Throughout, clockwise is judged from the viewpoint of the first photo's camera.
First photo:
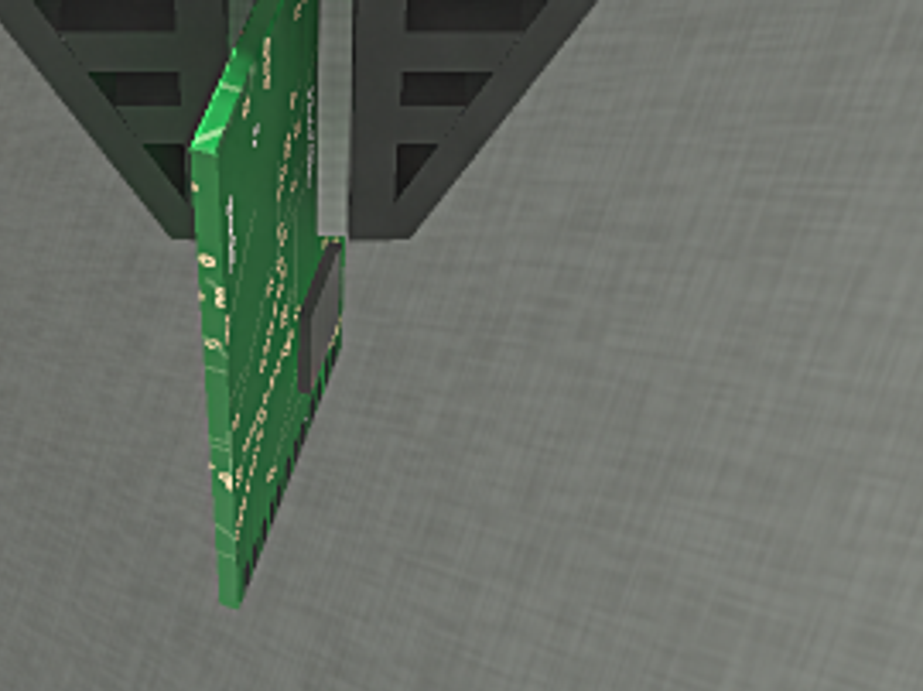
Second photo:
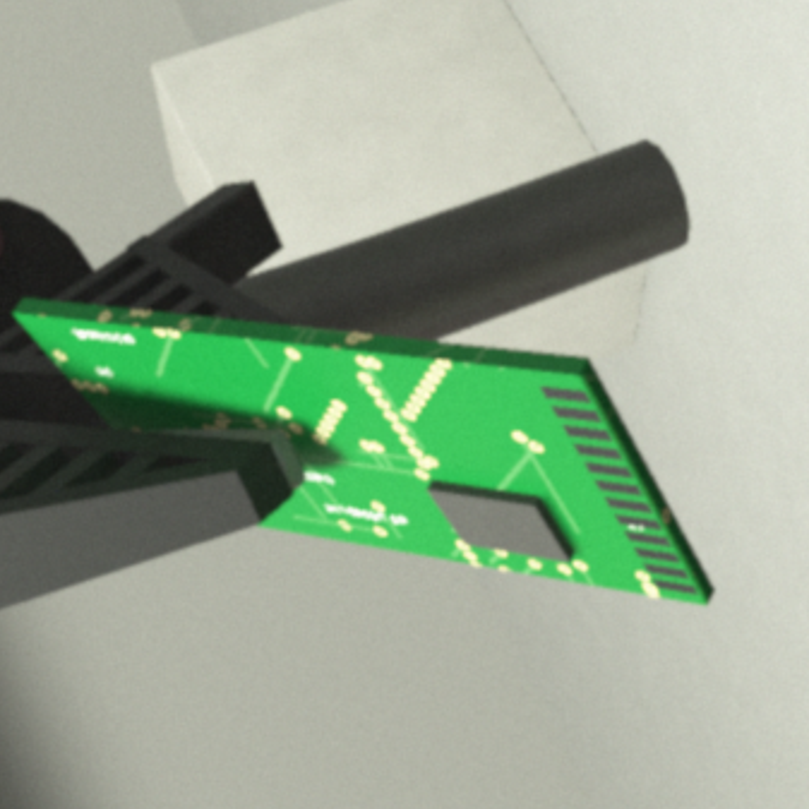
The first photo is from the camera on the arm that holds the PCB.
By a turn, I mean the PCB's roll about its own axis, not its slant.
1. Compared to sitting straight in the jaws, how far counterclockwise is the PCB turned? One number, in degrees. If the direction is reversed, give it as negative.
-19
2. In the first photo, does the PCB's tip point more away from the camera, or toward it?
away
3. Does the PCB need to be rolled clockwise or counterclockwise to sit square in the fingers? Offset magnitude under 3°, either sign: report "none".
counterclockwise
